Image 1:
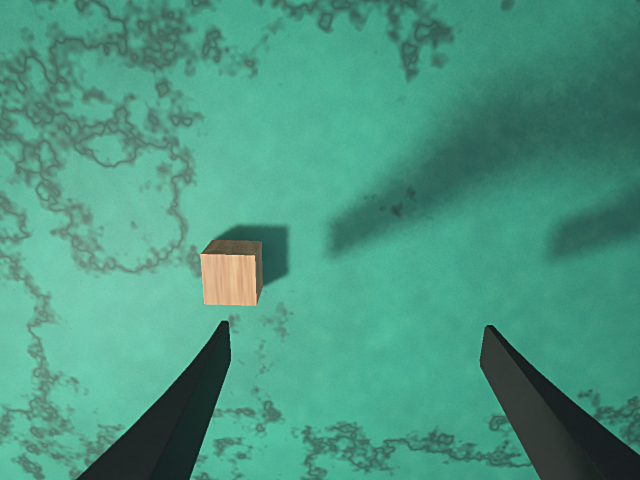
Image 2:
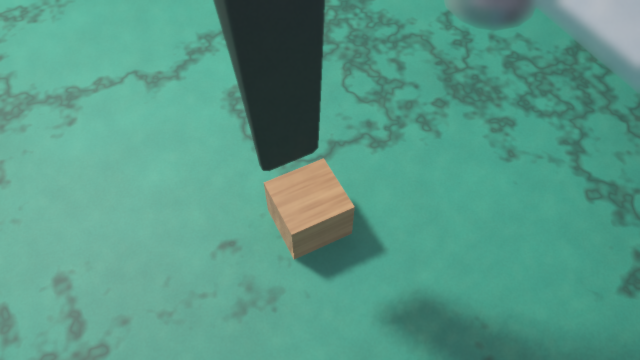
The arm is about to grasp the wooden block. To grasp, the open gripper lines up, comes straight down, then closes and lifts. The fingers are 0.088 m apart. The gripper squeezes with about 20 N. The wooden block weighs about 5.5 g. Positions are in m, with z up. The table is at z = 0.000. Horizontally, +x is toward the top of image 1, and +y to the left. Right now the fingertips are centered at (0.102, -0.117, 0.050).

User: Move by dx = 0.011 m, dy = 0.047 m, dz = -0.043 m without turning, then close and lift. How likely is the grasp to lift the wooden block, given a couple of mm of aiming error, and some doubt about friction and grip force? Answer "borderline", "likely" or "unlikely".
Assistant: likely
